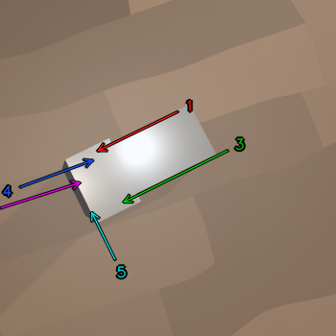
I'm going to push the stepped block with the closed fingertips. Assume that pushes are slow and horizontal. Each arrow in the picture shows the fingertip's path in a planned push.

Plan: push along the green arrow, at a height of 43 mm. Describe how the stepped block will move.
It slides, and turns clockwise by about 5° (seen from above).
